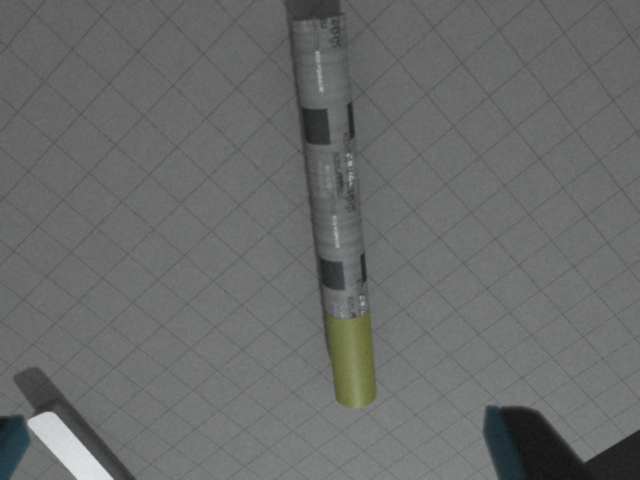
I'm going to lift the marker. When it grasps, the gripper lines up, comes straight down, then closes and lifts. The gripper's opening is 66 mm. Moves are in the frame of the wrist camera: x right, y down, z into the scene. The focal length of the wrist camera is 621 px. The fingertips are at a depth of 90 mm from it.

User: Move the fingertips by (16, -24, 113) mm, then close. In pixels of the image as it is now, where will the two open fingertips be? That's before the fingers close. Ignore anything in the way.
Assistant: (238, 248) and (440, 244)

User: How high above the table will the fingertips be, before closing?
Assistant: 19 mm

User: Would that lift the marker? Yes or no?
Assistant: No

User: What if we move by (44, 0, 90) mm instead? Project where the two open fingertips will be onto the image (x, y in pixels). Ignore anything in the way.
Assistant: (327, 333) and (555, 329)
